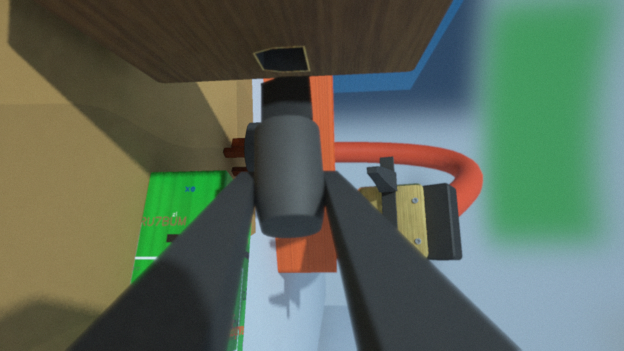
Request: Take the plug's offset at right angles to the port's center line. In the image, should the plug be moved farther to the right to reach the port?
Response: No
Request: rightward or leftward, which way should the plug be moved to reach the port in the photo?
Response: leftward
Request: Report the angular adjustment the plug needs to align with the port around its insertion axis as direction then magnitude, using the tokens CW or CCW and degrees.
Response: CCW 8
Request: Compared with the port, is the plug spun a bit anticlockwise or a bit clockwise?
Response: clockwise
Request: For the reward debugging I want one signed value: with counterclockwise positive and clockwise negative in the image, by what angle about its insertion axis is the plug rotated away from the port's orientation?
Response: -8°
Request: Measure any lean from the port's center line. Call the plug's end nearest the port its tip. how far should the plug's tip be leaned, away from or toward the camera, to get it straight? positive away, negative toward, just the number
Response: -22°
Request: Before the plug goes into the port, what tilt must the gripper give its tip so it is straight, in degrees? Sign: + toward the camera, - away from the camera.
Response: +22°
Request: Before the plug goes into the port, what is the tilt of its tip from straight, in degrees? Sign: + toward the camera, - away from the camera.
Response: -22°
